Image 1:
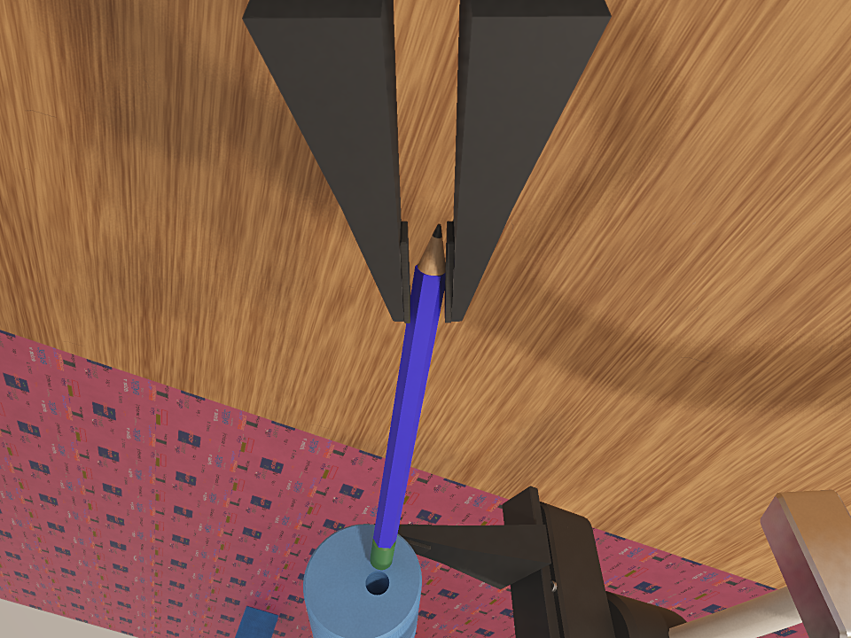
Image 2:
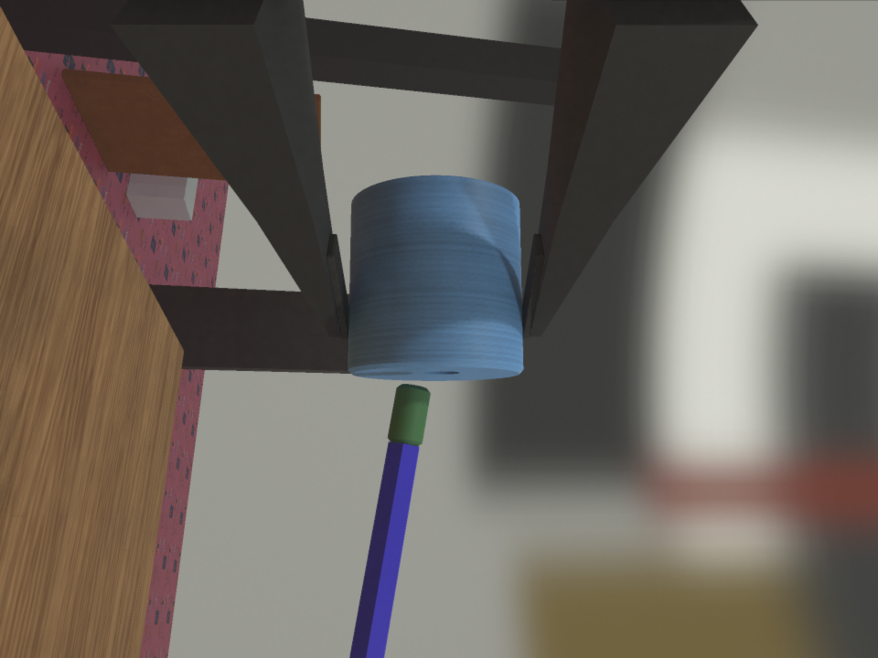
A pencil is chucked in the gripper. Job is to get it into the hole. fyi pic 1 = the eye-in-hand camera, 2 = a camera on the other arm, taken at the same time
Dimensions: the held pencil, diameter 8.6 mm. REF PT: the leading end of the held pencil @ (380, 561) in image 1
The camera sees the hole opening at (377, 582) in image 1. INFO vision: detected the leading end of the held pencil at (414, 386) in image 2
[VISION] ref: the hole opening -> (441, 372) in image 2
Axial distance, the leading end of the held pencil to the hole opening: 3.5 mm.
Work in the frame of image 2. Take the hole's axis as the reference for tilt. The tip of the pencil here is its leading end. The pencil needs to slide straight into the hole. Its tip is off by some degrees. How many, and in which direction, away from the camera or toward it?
5.1 degrees, away from the camera.
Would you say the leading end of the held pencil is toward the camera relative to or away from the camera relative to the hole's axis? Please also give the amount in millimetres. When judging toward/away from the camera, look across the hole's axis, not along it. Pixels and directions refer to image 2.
Toward, 0.9 mm
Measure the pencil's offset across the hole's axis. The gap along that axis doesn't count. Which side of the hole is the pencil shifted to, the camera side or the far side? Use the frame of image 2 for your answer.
The camera side, 0.9 mm.
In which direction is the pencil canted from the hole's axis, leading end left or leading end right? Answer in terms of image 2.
Right
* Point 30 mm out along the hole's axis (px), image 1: (377, 548)
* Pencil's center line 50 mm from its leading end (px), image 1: (395, 474)
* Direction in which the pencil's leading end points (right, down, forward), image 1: [-0.14, 0.80, 0.58]
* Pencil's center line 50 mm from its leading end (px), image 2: (376, 602)
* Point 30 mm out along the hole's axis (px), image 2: (442, 497)
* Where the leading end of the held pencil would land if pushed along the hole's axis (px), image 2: (414, 372)
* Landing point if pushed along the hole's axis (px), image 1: (380, 565)
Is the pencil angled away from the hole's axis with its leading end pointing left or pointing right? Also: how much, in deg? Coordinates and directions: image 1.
Left, 5.6°
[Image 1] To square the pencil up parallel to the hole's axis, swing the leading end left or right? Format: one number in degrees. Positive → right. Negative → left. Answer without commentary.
+5.6
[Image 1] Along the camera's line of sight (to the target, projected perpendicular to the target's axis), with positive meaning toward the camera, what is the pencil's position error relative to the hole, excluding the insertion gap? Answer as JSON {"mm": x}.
{"mm": -6.7}
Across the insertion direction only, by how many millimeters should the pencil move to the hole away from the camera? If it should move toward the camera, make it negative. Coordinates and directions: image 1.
-6.7 mm
